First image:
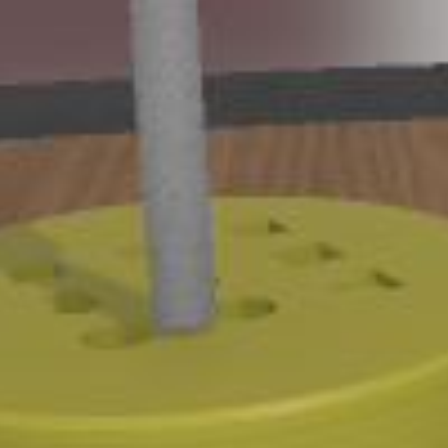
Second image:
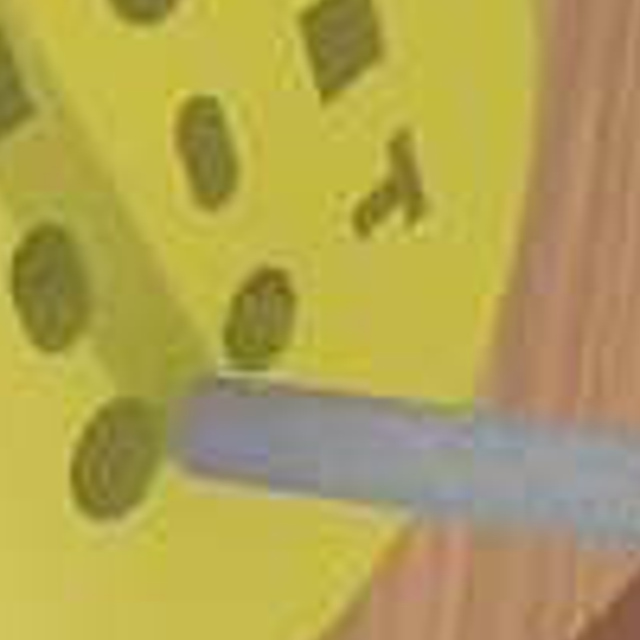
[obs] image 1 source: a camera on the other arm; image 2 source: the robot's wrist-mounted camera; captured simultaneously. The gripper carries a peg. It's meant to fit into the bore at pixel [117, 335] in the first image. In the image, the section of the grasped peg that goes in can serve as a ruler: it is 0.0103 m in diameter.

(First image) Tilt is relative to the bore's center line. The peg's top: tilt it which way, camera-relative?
Toward the camera.

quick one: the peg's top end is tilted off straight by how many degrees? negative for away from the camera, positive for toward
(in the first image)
-9°

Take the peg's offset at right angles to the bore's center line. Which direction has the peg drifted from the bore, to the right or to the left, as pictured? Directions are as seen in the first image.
It has drifted to the right.

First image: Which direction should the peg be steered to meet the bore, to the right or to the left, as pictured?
It should be steered to the left.

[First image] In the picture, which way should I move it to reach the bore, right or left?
left
